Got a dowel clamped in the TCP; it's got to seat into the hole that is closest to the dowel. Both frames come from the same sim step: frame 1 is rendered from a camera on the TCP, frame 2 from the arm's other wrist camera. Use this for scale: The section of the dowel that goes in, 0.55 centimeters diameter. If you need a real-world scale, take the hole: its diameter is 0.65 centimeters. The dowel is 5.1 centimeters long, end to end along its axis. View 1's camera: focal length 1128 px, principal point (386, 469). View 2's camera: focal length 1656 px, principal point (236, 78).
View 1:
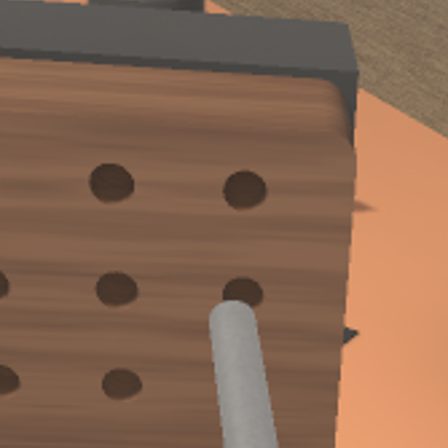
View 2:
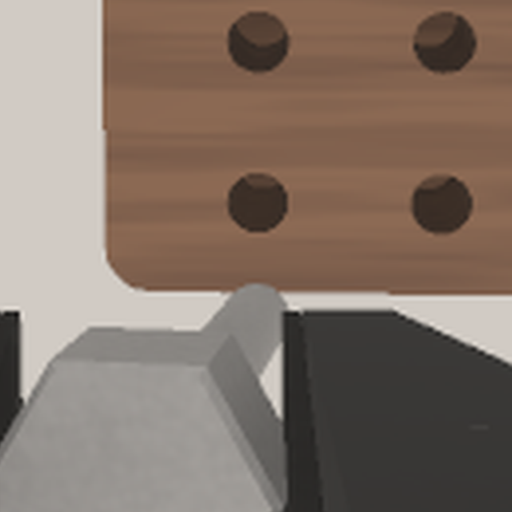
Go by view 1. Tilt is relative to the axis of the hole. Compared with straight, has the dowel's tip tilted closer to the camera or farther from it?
Closer to the camera.

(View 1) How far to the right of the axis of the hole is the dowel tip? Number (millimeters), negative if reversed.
-1

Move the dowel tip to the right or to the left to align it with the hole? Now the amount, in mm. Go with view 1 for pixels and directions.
right, 1 mm

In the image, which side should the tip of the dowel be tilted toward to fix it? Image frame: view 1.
Right
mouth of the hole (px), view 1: (245, 191)
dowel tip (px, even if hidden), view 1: (231, 317)
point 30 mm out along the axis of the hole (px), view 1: (242, 281)
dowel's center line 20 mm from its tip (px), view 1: (247, 422)
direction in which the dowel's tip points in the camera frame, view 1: [-0.18, -0.66, 0.73]
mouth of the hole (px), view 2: (257, 202)
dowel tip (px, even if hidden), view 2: (257, 315)
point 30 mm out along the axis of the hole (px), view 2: (248, 279)
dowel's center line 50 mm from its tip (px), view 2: (129, 494)
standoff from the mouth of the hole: 40 mm
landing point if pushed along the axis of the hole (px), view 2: (268, 205)
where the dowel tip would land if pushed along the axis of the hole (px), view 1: (237, 189)
